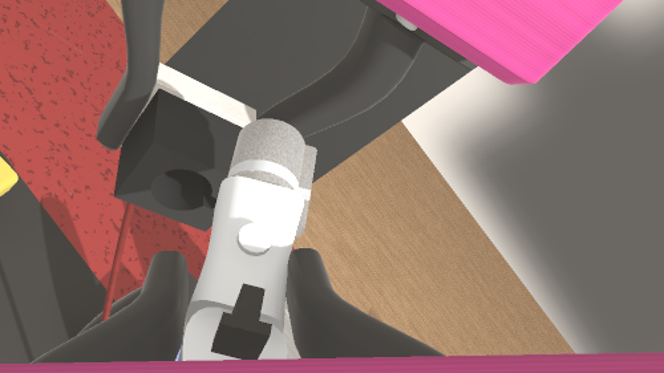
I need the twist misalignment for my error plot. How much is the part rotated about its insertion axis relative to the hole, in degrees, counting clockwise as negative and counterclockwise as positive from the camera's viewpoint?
22°

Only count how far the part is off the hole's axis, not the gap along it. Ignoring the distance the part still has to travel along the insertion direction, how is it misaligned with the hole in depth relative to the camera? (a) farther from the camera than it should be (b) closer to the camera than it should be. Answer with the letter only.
b

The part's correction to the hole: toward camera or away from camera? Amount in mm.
Away from camera, 19.5 mm.

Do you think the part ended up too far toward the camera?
Yes

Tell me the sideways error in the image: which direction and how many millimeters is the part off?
Right, 20.8 mm

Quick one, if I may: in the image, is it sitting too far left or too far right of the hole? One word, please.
right

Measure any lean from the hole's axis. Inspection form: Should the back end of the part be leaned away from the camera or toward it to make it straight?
The back end should be leaned 4° toward the camera.

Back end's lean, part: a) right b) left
b

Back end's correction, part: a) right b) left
a

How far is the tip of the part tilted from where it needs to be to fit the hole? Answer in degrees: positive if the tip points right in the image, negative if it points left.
+12°
